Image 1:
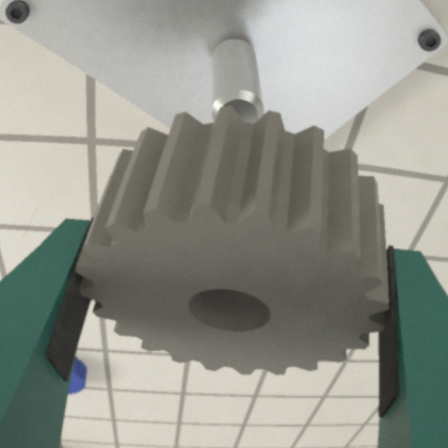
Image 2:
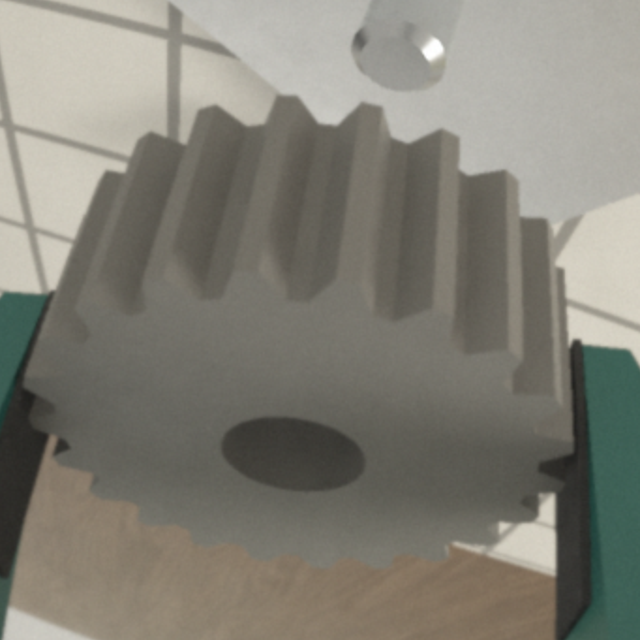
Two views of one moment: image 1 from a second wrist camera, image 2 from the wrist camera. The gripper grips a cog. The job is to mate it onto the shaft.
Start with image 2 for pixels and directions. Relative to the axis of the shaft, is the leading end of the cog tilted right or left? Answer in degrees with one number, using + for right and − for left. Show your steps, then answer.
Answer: Leading end at [318, 290]
10 mm back along its center line: [306, 368]
If it were straight, that would be at [289, 371]
The difference has a component of 14.4 px right
At about 10.21 px/mm, that's 14.4 / 10.21 = 1.4 mm
Its back end leans asin(1.4 / 10) = 8° that way, so its leading end points left
=> -8
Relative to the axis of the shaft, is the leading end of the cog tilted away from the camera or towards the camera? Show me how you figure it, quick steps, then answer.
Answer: If it were straight, the cog would be seen about 58° from end-on
It's seen about 50° from end-on
Its back end leans 58 - 50 = 8° towards the camera, so its leading end points away from the camera
=> Away
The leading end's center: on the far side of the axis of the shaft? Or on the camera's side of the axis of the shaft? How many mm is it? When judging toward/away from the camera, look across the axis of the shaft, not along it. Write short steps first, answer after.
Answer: Image 2: leading end at [318, 290], shaft at [395, 64]
Image 1: leading end at [243, 217], shaft at [238, 115]
Let g be the gap along the axis, d the offset away from image 2's camera, and s the offset to the right in image 2
s ≈ 0.6 mm
In image 2 it looks 24.4 mm out along the axis: 0.68 g + 0.73 d = 24.4
In image 1 it looks 18.4 mm out along the axis: 0.54 g - 0.81 d - 0.23 s = 18.4
Solving: g = 35.2 mm, d = 0.6 mm
=> Far side, 0.6 mm
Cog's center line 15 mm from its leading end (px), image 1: [233, 286]
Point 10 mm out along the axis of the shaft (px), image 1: [240, 140]
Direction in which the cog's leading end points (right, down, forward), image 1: [0.10, -0.82, 0.56]
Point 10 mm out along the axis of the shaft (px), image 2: [375, 118]
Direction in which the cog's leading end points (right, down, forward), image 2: [0.10, -0.82, 0.56]
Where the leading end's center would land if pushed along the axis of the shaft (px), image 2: [398, 68]
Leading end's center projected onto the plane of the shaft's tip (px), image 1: [236, 113]
